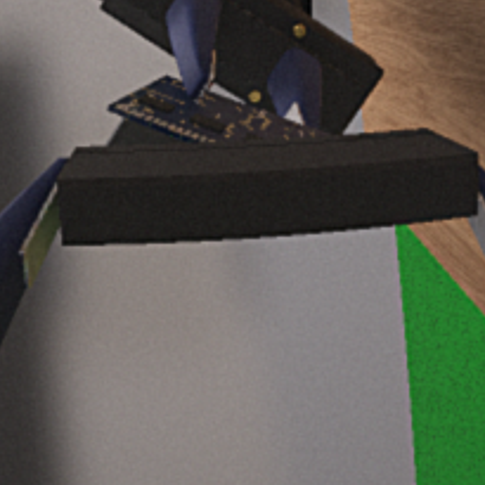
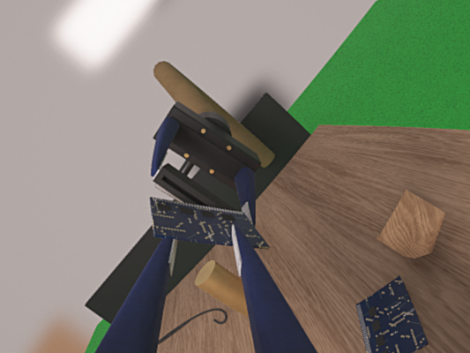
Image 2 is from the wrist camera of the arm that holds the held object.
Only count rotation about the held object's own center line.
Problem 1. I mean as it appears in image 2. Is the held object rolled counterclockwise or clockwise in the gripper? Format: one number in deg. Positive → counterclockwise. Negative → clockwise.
-17
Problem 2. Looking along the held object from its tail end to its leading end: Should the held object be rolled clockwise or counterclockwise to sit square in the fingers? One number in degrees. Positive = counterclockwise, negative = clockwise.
17
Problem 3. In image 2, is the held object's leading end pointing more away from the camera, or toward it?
away
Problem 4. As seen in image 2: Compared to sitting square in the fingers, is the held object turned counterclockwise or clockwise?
clockwise
